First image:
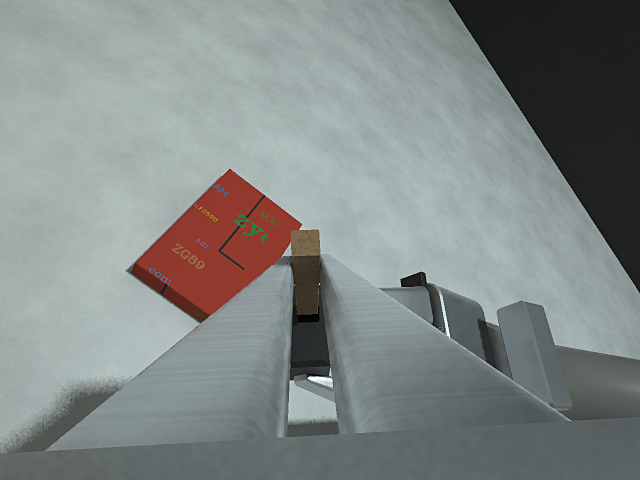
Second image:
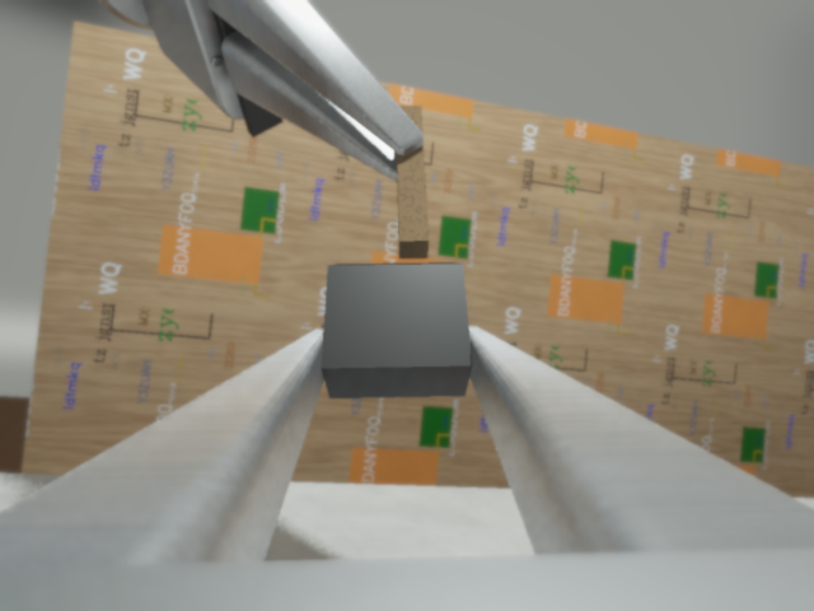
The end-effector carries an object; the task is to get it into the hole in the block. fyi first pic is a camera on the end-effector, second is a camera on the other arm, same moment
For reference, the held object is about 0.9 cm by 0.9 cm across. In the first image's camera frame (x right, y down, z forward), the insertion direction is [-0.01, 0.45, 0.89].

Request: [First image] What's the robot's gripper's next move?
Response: It's lined up and straight, so push it straight in.

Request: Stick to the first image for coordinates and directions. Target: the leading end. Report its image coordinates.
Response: x=307, y=304

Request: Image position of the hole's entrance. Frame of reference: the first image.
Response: x=307, y=311

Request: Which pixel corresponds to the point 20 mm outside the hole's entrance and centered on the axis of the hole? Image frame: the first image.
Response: x=307, y=296

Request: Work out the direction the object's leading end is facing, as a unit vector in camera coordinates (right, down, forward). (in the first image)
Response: [-0.02, 0.45, 0.89]

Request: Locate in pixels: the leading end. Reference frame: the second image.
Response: x=413, y=250

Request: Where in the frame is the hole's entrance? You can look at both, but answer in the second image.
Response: x=414, y=276

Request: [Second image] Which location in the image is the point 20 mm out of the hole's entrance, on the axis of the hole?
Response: x=412, y=223

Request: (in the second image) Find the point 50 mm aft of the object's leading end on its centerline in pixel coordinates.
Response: x=409, y=135

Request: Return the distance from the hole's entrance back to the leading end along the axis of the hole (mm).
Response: 9.6 mm

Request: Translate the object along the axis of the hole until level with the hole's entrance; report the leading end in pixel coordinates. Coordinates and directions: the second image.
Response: x=414, y=276

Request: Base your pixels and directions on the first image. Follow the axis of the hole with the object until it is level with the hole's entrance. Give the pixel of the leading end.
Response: x=307, y=311
